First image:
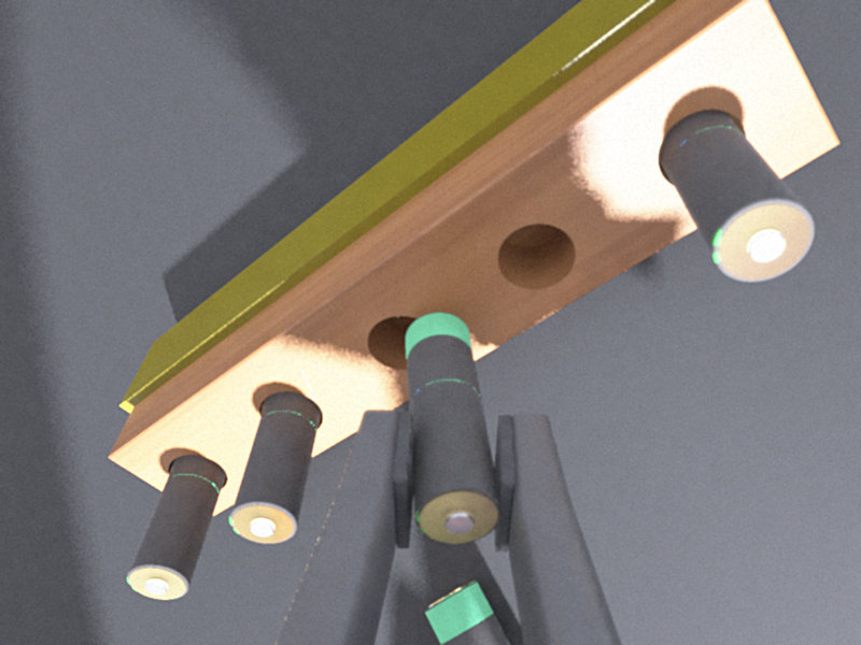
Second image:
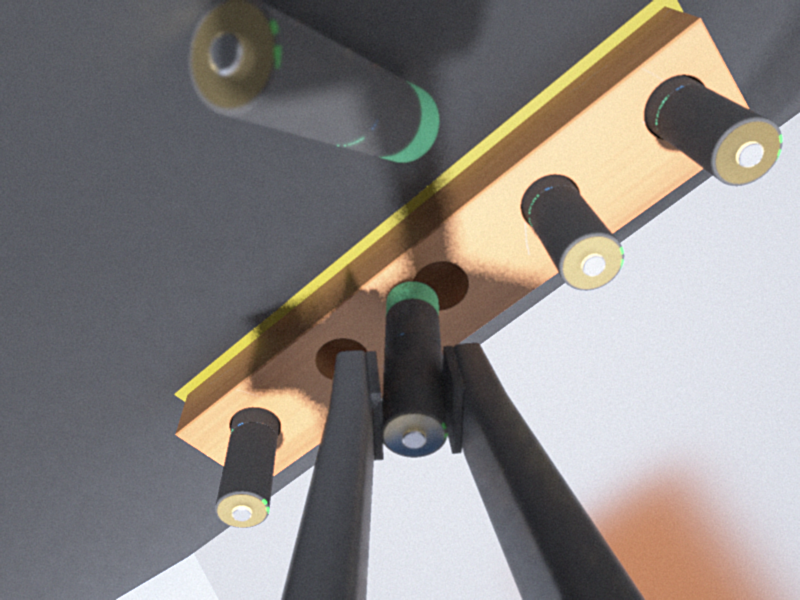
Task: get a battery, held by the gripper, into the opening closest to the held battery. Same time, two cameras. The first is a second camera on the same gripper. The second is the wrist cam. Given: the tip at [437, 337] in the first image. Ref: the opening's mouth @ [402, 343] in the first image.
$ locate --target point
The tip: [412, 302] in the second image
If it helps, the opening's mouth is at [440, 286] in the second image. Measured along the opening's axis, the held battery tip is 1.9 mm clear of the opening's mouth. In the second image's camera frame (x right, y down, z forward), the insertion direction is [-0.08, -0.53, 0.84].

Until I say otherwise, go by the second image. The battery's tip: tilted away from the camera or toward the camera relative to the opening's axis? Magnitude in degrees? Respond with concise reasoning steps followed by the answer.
Tip at [412, 302]
50 mm back along its center line: [414, 436]
If it were straight, that would be at [435, 428]
The difference has a component of 4.0 px away from the camera
At about 3.48 px/mm, that's 4.0 / 3.48 = 1.1 mm
Its rear end leans asin(1.1 / 50) = 1° that way, so its tip points toward the camera
Answer: Toward, 1°
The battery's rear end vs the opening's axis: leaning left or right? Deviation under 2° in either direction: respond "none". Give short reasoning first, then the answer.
Tip at [412, 302]
50 mm back along its center line: [414, 436]
If it were straight, that would be at [435, 428]
The difference has a component of 22.2 px left
At about 4.73 px/mm, that's 22.2 / 4.73 = 4.7 mm
Its rear end leans asin(4.7 / 50) = 5° that way, so its tip points right
Answer: Left
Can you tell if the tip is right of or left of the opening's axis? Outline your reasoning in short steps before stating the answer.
Tip at [412, 302], opening at [440, 286]
Gap along the axis ≈ 1.9 mm
Pushed straight in, it lands at [411, 298]
Its miss has a component of 30.9 px left
Scale that way ≈ 3.61 px/mm
Offset = 30.9 / 3.61 = 8.6 mm
Answer: Left
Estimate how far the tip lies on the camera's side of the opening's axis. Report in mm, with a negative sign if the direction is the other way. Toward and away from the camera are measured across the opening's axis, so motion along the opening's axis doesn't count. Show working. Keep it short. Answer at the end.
The second image: tip at [412, 302], opening at [440, 286]
The first image: tip at [437, 337], opening at [402, 343]
Let g be the gap along the axis, d the offset away from the second image's camera, and s the offset to the right in the second image
s ≈ -8.6 mm
In the second image it looks 2.2 mm out along the axis: 0.53 g + 0.85 d + 0.04 s = 2.2
In the first image it looks -2.1 mm out along the axis: 0.64 g - 0.74 d + 0.22 s = -2.1
Solving: g = 1.8 mm, d = 1.9 mm
Answer: -1.9
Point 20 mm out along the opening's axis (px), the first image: [396, 405]
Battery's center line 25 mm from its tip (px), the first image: [446, 414]
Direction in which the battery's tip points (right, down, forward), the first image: [-0.06, -0.58, 0.81]
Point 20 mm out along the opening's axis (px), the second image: [451, 327]
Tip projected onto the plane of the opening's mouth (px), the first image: [437, 332]
